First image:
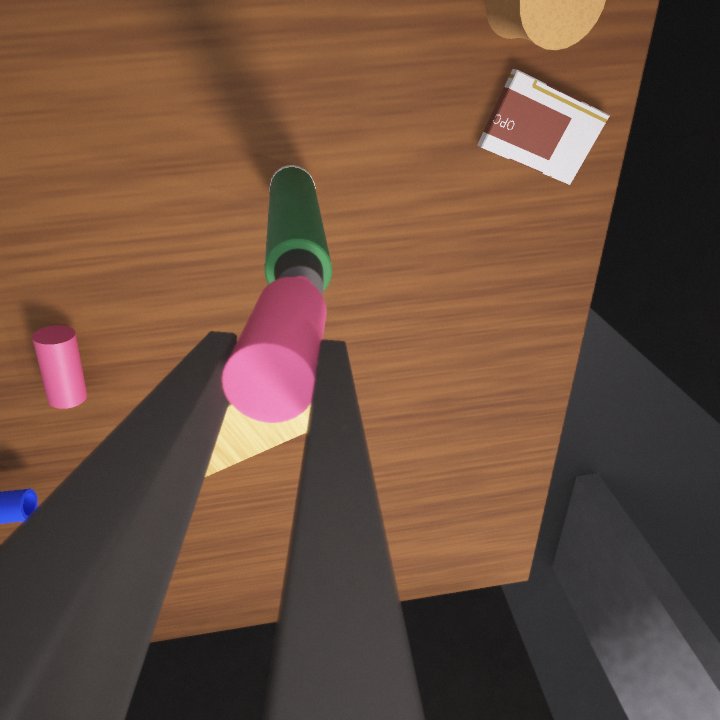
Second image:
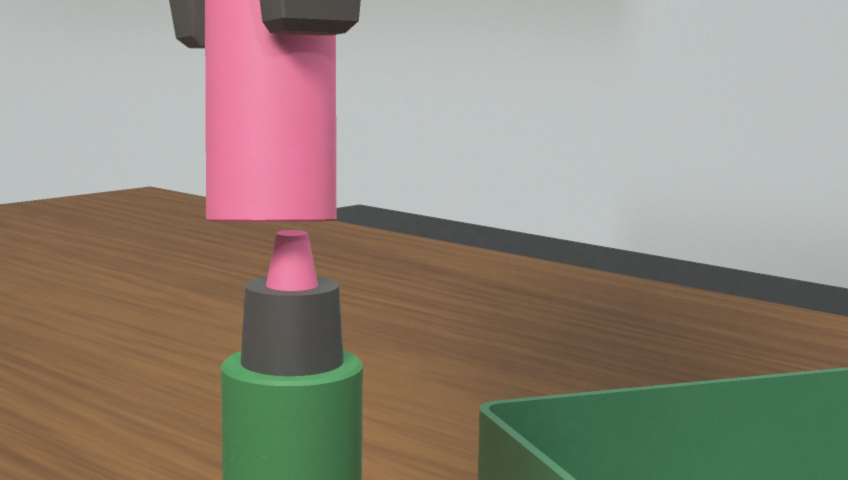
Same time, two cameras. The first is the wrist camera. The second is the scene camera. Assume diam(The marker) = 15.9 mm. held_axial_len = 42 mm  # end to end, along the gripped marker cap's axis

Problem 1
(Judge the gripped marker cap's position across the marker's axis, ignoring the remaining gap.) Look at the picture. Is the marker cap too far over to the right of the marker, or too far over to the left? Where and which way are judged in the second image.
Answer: left
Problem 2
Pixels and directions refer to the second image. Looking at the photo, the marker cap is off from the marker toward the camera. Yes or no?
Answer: No
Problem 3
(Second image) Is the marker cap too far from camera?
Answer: Yes
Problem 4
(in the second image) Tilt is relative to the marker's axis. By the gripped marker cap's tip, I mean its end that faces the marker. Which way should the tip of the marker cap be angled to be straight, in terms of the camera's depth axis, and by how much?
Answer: Away from the camera, 9°
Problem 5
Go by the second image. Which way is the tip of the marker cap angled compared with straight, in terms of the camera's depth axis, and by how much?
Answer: Toward the camera, 9°
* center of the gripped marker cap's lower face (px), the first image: [292, 309]
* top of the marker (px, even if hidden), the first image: [300, 300]
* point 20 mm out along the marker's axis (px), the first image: [303, 335]
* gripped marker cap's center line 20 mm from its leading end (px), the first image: [283, 339]
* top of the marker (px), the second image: [292, 233]
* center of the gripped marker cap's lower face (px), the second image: [271, 220]
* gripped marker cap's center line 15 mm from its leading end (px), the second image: [271, 122]
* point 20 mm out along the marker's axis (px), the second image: [291, 101]
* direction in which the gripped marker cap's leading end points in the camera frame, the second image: [0.00, 1.00, 0.02]
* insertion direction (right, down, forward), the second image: [-0.02, 0.98, 0.18]
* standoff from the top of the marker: 1.7 mm
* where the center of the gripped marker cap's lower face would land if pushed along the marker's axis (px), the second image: [271, 231]
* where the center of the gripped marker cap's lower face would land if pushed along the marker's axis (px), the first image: [292, 306]
